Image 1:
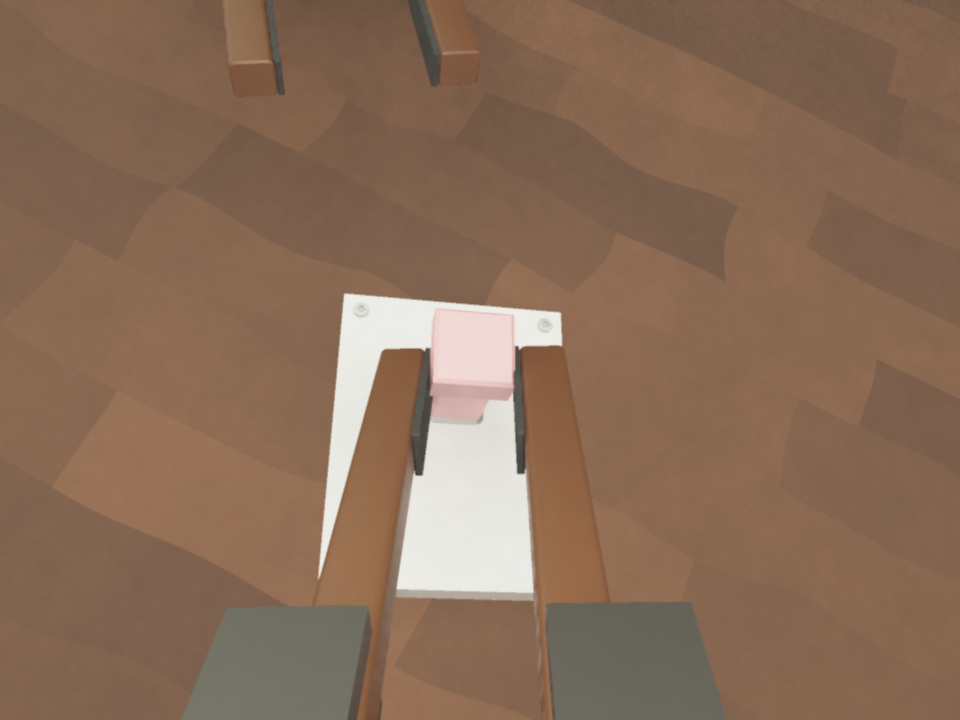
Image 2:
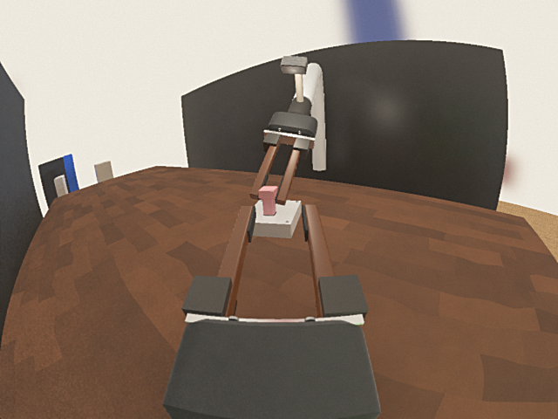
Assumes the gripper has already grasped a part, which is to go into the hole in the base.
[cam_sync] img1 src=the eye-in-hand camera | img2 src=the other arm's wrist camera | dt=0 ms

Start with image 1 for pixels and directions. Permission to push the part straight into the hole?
Yes. It's lined up and straight, so slide it straight in.
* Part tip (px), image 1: (455, 395)
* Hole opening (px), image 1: (455, 396)
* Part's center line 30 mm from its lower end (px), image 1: (471, 354)
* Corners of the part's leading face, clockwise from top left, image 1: (431, 370), (480, 373), (480, 420), (430, 417)
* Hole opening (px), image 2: (269, 213)
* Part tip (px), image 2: (269, 212)
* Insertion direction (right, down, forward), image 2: [0.06, 0.93, 0.36]
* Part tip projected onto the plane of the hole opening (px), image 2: (269, 213)
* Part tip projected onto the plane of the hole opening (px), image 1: (455, 396)
